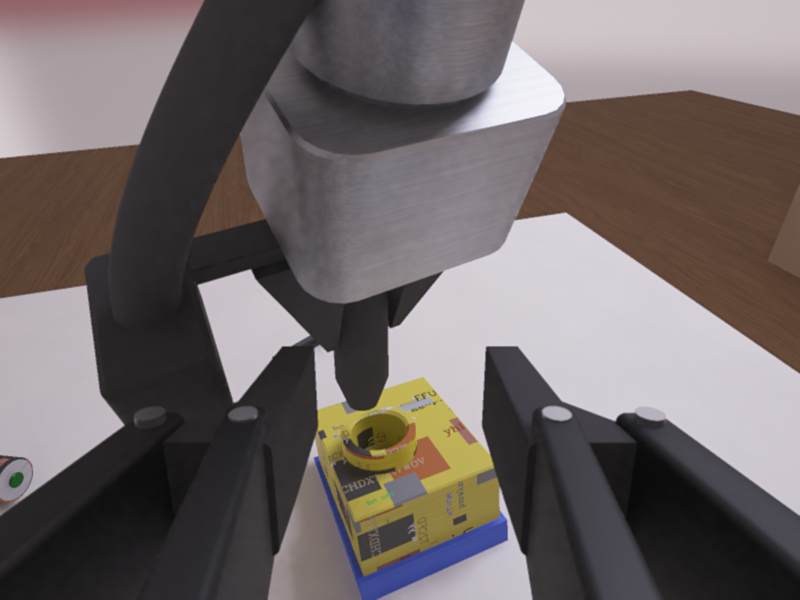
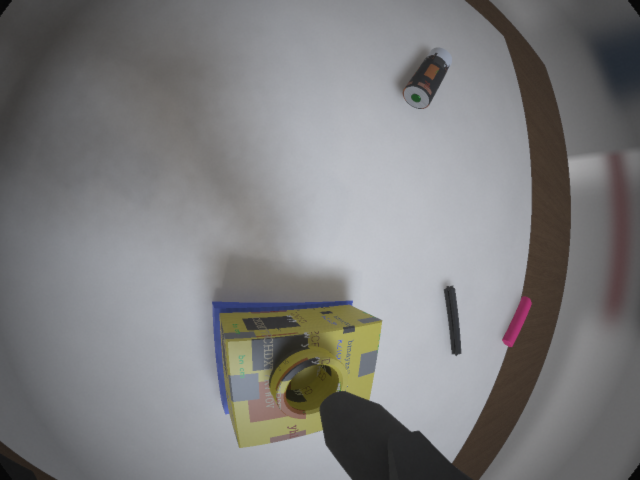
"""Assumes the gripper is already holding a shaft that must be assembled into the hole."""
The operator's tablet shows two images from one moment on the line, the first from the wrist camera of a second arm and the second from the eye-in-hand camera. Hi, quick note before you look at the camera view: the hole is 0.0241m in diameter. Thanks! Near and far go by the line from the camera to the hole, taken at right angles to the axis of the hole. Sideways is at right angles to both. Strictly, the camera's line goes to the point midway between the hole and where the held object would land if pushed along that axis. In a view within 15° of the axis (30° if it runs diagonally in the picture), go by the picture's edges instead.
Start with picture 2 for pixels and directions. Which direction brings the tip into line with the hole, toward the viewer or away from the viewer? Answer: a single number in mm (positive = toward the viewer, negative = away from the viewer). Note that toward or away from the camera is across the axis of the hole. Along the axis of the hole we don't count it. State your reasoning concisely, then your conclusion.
Picture 2: tip at (335, 403), hole at (314, 390)
Picture 1: tip at (363, 402), hole at (378, 428)
Let g be the gap along the axis, d the offset away from picture 2's camera, and s the offset to the right in picture 2
s ≈ 2.5 mm
In picture 2 it looks 8.2 mm out along the axis: 0.71 g + 0.71 d - 0.01 s = 8.2
In picture 1 it looks -4.7 mm across the axis (right is positive): 0.66 d - 0.75 s = -4.7
Solving: g = 15.9 mm, d = -4.3 mm
Answer: -4.3

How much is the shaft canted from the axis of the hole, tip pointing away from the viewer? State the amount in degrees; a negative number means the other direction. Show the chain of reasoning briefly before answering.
If it were straight, the shaft would be seen about 50° from end-on
It's seen about 55° from end-on
Its rear end leans 55 - 50 = 5° away from the viewer, so its tip points toward the viewer
Answer: -5

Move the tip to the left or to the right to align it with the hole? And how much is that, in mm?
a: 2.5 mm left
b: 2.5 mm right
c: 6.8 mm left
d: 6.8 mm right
a

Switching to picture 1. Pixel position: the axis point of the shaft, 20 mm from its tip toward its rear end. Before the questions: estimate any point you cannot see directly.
(361, 359)

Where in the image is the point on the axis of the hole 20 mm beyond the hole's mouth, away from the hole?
(373, 390)

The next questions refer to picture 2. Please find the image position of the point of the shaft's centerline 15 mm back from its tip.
(359, 431)

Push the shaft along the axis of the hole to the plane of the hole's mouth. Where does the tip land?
(314, 381)

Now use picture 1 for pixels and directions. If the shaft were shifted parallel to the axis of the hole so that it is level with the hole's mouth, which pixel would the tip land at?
(367, 432)

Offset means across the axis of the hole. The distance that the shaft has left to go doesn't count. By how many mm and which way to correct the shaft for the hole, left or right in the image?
4.7 mm right
